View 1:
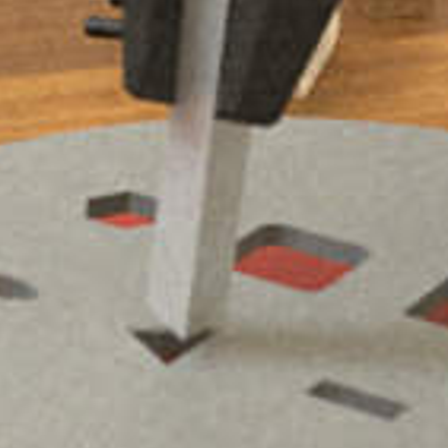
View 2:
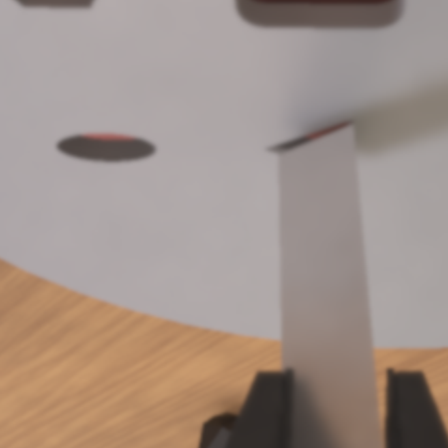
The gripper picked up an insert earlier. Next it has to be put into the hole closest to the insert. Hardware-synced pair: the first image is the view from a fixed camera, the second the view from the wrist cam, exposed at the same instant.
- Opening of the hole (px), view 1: (169, 339)
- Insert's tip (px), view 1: (185, 320)
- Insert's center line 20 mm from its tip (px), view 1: (202, 183)
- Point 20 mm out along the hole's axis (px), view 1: (174, 203)
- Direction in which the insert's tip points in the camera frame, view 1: [-0.05, 0.90, 0.43]
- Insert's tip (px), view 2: (328, 152)
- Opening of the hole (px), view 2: (322, 149)
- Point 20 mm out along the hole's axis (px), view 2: (319, 293)
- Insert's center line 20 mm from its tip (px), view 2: (337, 297)
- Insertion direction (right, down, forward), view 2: [0.00, -0.77, 0.64]
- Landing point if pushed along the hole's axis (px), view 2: (328, 138)
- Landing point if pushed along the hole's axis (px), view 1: (184, 334)
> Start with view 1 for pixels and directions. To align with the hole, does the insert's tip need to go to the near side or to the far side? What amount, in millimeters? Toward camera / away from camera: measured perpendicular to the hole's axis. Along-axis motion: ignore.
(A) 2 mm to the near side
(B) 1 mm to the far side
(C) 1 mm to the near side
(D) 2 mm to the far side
A
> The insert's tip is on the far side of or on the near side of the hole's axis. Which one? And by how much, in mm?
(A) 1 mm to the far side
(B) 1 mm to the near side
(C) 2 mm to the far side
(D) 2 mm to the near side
C
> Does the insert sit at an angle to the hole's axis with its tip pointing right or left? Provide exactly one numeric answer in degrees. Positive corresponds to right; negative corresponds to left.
-5
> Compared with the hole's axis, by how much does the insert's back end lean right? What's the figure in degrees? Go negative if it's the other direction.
5
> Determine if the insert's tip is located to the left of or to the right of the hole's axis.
Right
